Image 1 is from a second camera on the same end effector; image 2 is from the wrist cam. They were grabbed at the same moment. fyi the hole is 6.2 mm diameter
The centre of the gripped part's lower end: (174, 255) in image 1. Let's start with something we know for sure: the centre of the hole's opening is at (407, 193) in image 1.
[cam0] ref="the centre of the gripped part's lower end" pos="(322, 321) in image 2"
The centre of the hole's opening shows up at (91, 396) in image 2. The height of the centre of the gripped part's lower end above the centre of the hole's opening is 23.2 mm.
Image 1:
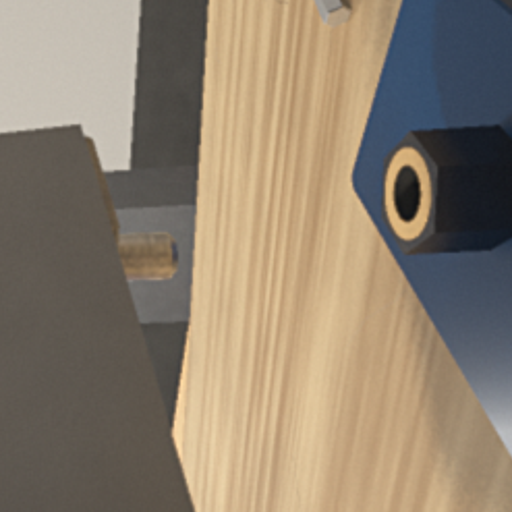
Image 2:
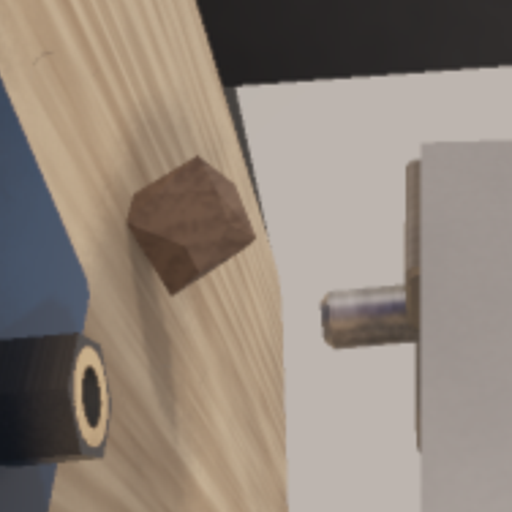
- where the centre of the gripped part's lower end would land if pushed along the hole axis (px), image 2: (68, 343)
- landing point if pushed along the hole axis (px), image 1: (386, 244)
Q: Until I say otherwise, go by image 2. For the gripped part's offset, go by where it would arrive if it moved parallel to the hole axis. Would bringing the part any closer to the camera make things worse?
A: Yes
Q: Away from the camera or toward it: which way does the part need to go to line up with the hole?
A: away
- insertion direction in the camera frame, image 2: [-0.99, 0.09, -0.06]
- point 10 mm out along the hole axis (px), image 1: (308, 199)
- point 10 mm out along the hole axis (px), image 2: (195, 387)
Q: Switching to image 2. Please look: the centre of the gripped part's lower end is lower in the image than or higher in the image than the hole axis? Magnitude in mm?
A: higher, 5.2 mm
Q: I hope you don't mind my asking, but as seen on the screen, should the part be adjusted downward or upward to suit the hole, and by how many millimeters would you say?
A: Downward, 5.2 mm
